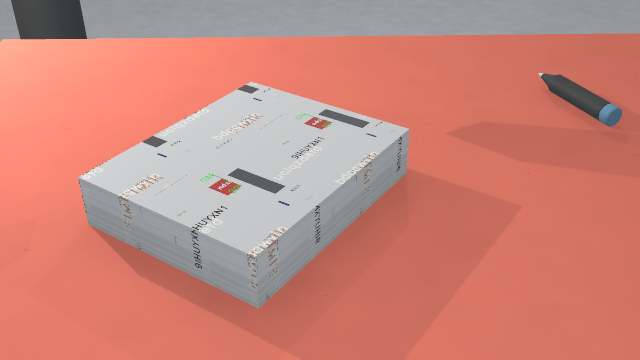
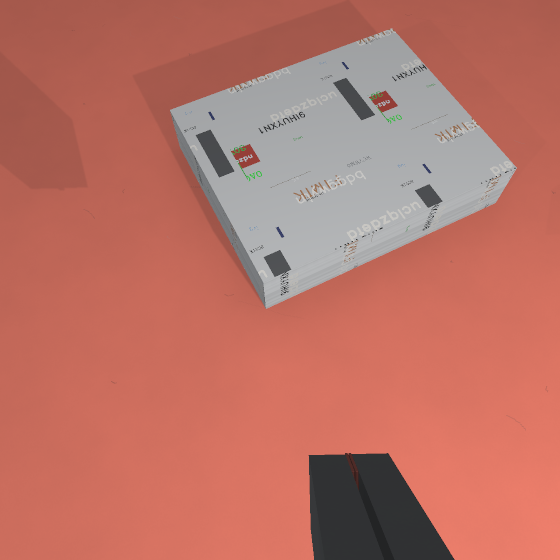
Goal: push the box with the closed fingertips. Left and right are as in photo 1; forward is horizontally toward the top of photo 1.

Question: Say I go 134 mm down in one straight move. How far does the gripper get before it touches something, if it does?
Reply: All the way
